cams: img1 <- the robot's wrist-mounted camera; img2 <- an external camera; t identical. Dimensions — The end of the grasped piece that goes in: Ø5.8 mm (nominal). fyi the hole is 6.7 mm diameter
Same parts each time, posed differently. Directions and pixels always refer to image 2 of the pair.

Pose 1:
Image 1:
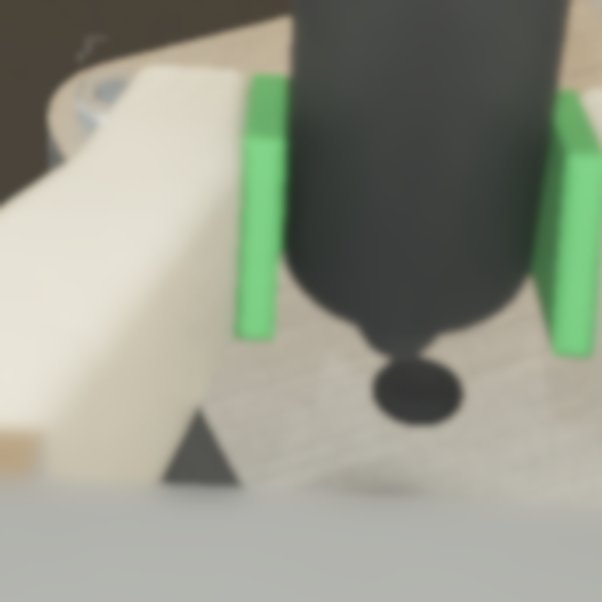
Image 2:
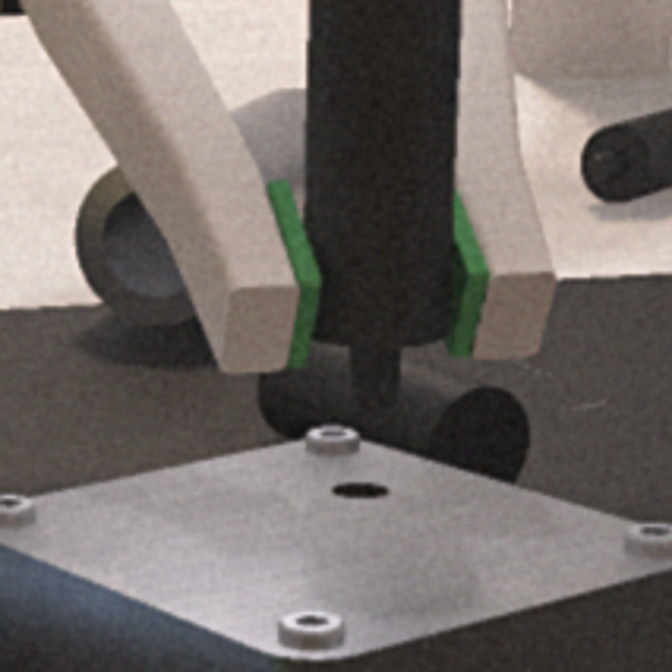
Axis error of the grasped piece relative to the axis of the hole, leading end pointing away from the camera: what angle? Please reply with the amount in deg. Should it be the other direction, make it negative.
0

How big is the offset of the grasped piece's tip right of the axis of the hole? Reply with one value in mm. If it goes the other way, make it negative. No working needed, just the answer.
1.1

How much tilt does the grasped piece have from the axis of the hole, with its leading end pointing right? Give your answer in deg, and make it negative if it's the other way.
0
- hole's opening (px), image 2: (360, 490)
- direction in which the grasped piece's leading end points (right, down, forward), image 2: [0.02, 0.93, 0.36]
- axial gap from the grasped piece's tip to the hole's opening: 8.7 mm

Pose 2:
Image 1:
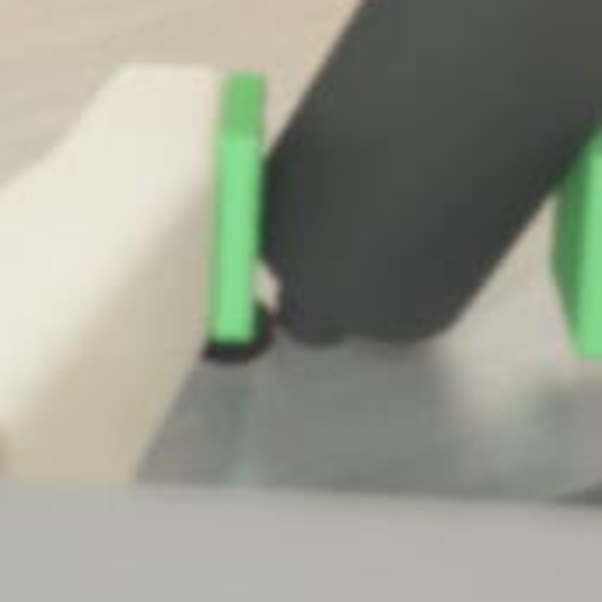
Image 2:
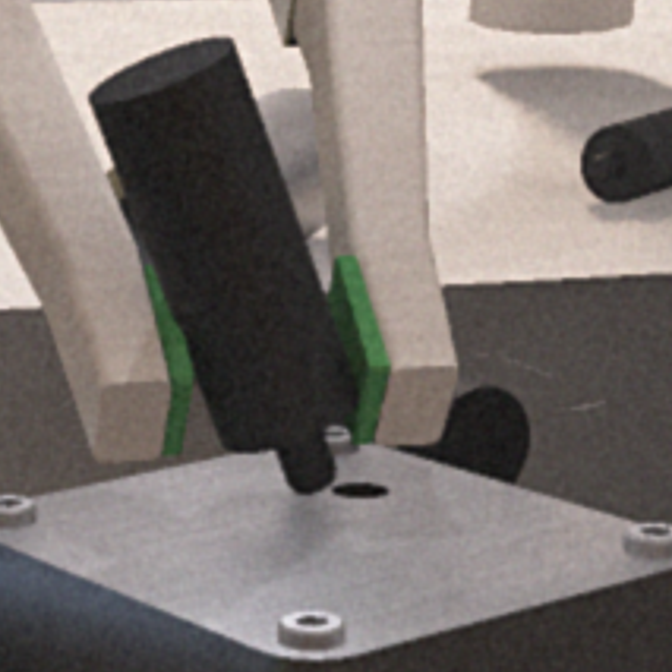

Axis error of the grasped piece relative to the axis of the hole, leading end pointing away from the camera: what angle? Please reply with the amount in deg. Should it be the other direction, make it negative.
8

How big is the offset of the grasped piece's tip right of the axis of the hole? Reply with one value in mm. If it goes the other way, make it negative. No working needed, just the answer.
-5.0

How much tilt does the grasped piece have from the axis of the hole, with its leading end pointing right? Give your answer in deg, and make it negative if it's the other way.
20
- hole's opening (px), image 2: (360, 490)
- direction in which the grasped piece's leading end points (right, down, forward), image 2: [0.37, 0.83, 0.41]
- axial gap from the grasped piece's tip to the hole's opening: 1.0 mm

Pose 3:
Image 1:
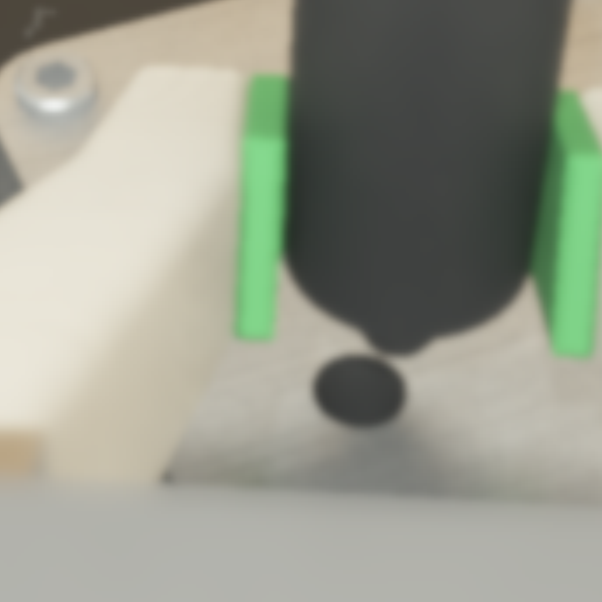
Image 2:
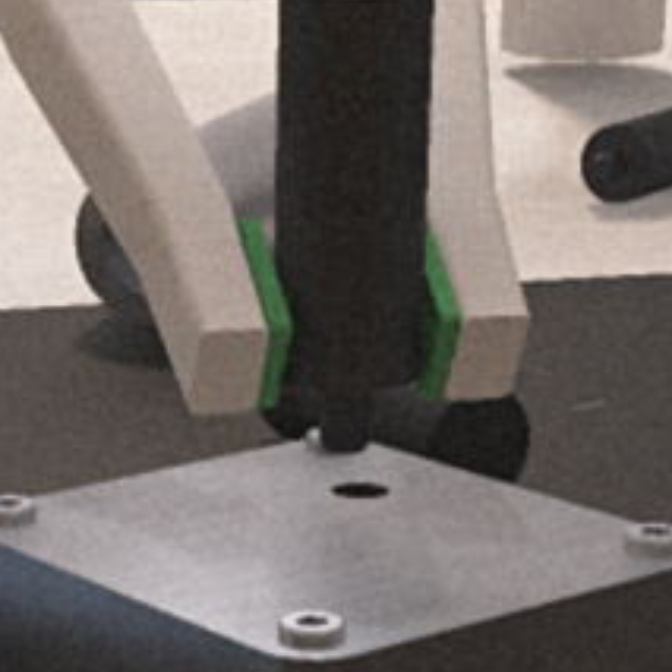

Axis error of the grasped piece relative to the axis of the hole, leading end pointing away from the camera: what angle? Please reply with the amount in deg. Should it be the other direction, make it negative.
0

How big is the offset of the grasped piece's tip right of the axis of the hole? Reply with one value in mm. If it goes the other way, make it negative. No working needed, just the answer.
-1.9

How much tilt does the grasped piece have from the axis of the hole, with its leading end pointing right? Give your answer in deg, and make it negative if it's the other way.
0
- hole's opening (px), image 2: (360, 490)
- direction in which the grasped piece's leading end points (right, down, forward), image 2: [0.02, 0.93, 0.36]
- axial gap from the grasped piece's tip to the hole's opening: 5.2 mm

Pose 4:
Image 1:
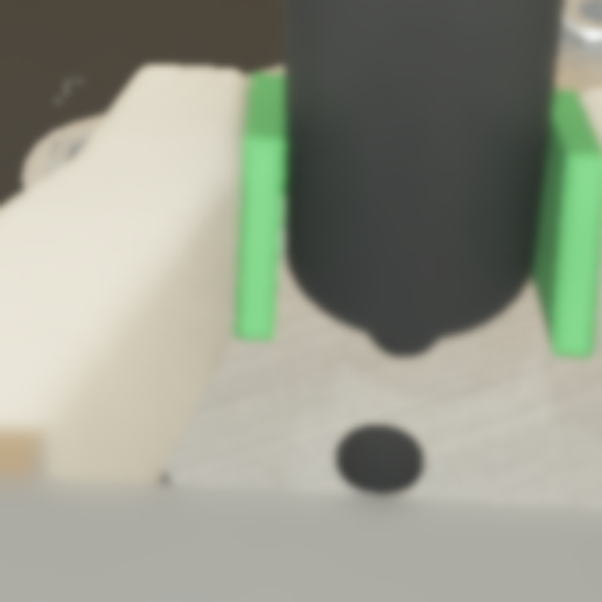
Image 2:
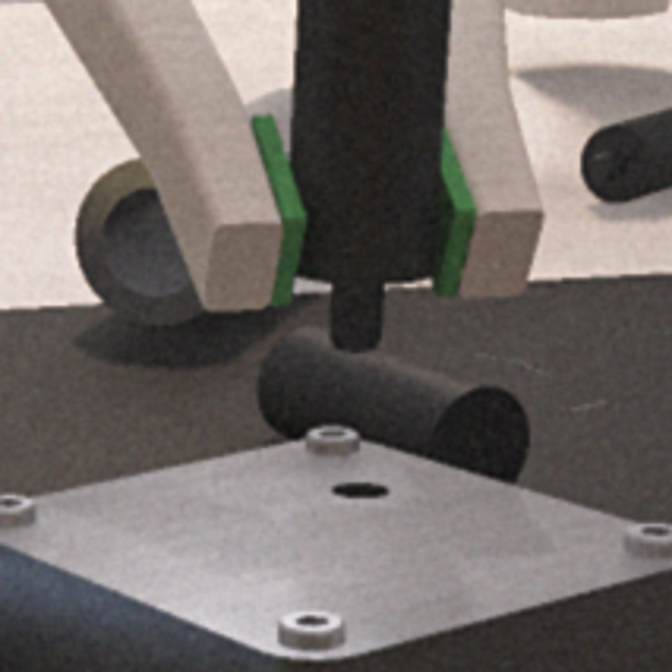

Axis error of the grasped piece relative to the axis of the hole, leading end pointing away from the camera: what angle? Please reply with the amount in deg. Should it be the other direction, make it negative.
0

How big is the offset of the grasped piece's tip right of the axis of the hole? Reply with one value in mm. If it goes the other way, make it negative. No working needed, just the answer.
-1.1

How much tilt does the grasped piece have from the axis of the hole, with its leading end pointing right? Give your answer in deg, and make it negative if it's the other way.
-2
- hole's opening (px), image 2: (360, 490)
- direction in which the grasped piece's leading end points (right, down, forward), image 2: [-0.01, 0.94, 0.35]
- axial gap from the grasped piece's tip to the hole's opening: 15.9 mm
